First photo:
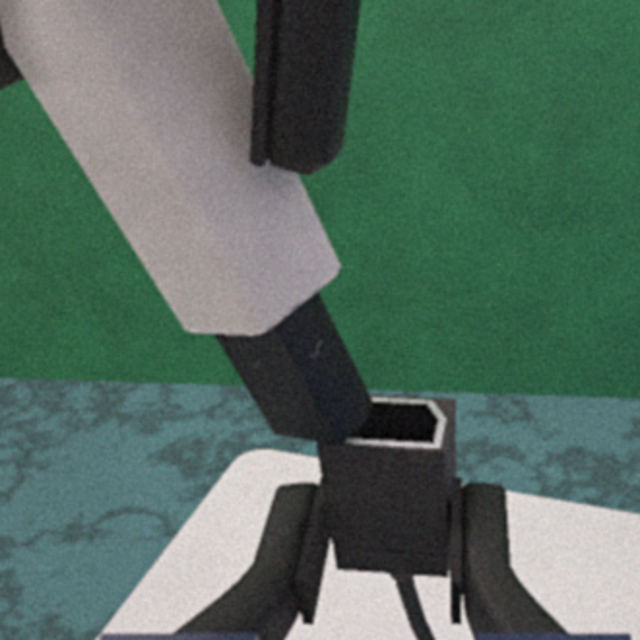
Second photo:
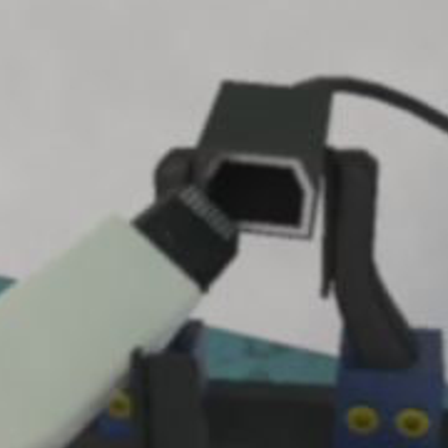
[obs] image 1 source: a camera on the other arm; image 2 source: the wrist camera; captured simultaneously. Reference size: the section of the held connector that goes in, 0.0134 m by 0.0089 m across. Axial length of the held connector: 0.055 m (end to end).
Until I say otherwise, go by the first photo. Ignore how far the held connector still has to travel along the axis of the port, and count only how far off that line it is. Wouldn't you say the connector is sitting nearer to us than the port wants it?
Yes

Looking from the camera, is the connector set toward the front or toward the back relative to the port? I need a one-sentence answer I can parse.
It is set toward the front.

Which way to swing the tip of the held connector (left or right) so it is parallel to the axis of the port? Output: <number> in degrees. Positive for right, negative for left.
-19

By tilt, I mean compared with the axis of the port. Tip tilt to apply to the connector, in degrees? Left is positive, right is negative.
+19°

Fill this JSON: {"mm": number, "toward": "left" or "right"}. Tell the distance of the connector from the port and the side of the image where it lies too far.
{"mm": 7.9, "toward": "left"}

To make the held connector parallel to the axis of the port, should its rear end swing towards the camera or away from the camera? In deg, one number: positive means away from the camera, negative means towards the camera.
-5

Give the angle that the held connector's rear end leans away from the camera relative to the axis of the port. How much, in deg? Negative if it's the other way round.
5

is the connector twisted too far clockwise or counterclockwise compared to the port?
clockwise
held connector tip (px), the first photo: [329, 420]
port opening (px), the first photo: [388, 421]
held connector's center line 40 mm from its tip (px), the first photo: [154, 102]
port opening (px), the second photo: [255, 193]
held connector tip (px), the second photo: [201, 225]
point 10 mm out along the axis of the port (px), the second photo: [245, 229]
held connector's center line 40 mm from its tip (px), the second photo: [31, 374]
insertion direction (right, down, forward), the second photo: [0.21, -0.62, 0.76]
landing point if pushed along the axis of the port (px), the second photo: [204, 216]
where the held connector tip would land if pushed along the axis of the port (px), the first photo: [331, 437]
